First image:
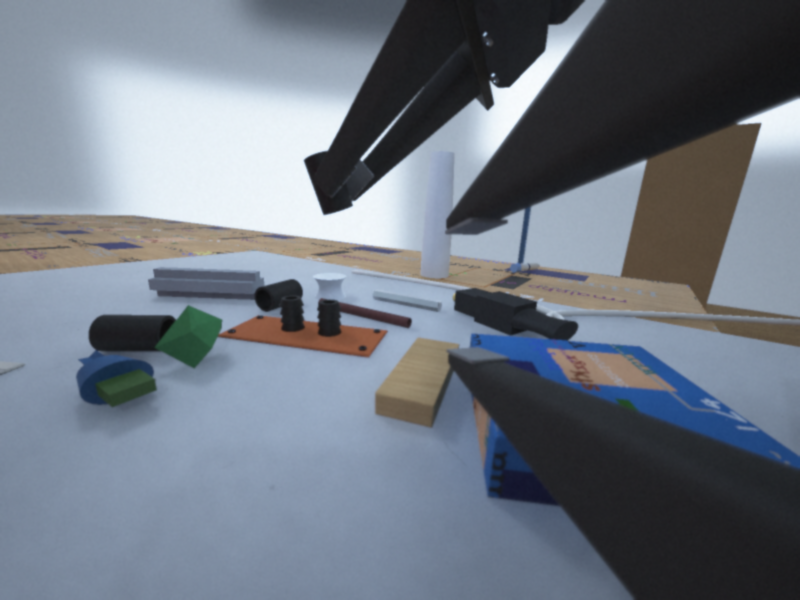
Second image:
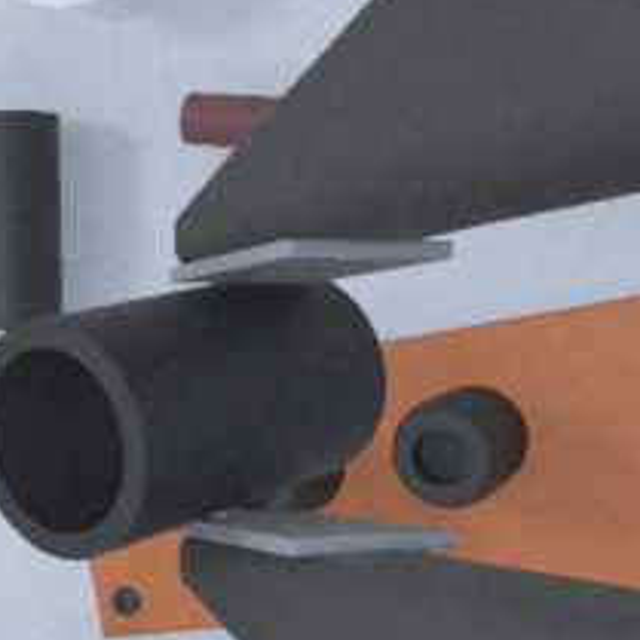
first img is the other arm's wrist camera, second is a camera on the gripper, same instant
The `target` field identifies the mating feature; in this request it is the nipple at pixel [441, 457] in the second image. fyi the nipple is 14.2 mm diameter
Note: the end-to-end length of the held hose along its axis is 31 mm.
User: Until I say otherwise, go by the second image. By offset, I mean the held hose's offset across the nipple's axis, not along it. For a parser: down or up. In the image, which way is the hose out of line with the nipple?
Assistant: up
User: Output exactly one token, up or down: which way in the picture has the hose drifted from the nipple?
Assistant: up
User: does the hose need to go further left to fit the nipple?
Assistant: no
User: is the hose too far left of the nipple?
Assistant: yes
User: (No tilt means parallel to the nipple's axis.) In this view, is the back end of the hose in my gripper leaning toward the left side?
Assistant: Yes
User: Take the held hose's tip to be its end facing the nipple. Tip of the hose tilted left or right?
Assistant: Right
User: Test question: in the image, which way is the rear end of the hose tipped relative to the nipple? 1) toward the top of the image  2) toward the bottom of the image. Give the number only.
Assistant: 2
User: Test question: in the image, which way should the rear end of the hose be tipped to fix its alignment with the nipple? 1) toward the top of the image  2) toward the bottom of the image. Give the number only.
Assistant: 1
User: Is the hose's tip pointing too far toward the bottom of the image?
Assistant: No
